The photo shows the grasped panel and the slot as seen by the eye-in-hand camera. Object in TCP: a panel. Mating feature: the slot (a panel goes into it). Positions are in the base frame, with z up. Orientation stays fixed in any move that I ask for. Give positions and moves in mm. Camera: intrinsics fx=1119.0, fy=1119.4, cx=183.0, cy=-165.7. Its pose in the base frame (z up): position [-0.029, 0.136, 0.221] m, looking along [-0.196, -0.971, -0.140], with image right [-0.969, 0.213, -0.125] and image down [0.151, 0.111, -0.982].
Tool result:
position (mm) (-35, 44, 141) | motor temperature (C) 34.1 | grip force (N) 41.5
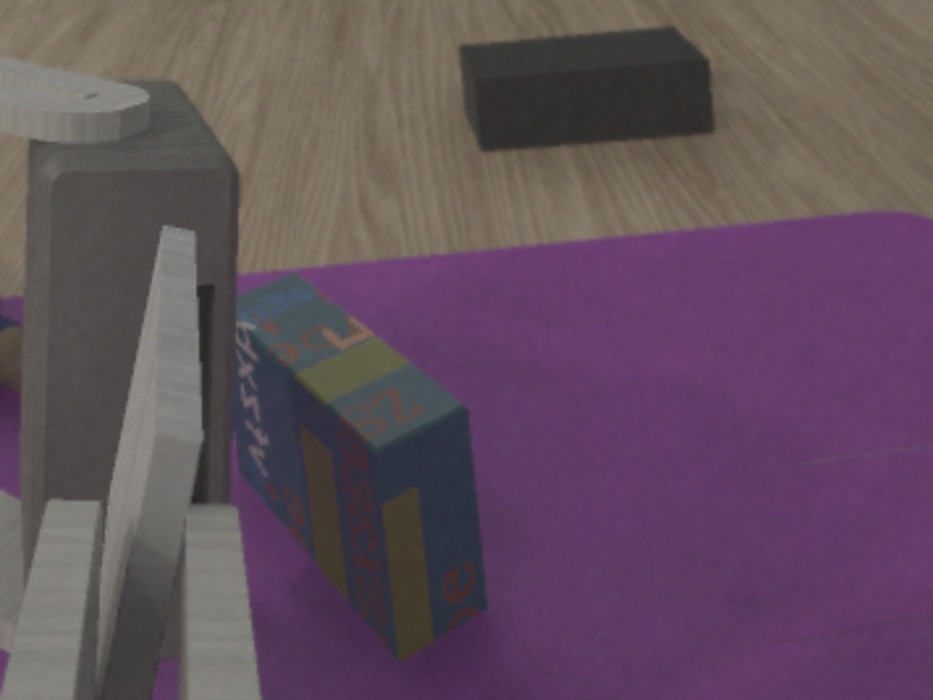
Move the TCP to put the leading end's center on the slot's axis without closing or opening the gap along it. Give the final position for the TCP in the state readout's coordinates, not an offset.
(-40, 46, 126)
